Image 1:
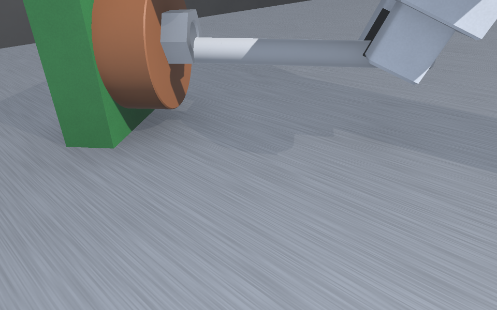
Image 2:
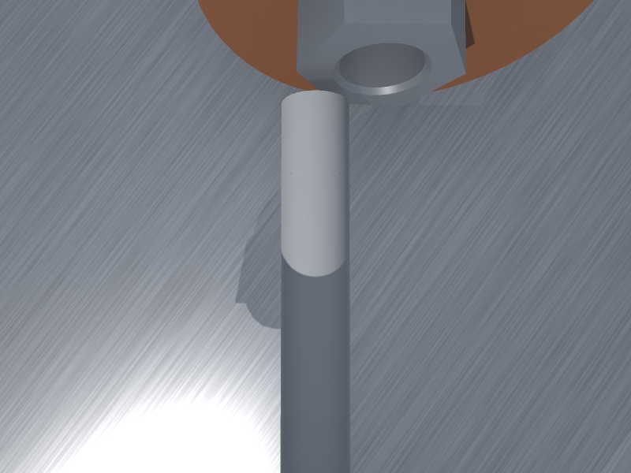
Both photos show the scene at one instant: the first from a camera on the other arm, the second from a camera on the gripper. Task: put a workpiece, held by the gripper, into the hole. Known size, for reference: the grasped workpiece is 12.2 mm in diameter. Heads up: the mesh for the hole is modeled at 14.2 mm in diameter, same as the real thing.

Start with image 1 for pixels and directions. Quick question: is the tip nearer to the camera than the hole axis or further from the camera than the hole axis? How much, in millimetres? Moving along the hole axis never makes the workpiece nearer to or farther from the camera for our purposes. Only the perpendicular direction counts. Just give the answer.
Nearer, 9.9 mm

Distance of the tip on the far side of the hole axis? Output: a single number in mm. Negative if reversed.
-9.9

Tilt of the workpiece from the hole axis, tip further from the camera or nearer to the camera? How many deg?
Nearer, 1°

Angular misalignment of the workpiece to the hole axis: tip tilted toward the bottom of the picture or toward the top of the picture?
Up

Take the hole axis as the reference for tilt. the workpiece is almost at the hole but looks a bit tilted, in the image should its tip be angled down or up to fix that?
its tip should be angled down.

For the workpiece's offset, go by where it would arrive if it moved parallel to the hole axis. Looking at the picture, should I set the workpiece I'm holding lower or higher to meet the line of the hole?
higher
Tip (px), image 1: (196, 50)
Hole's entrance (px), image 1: (194, 36)
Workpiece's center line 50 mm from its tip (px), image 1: (299, 52)
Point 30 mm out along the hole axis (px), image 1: (252, 35)
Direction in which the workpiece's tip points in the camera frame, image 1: [-0.99, -0.06, 0.12]
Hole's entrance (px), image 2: (381, 72)
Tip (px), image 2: (315, 105)
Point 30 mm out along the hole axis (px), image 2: (379, 251)
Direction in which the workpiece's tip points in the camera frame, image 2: [0.00, -1.00, 0.03]
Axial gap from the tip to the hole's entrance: 3.7 mm
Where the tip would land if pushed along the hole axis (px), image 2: (315, 85)
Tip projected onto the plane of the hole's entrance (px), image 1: (189, 50)

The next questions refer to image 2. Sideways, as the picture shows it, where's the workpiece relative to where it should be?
Too far left

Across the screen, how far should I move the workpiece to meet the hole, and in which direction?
11.3 mm to the right
